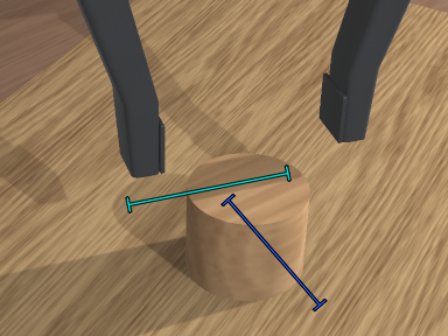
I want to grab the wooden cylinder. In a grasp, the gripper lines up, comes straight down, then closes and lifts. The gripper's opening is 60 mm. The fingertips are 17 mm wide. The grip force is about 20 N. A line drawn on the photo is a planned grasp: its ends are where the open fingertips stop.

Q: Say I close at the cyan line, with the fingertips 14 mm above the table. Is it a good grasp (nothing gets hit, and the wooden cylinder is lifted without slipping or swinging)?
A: No.
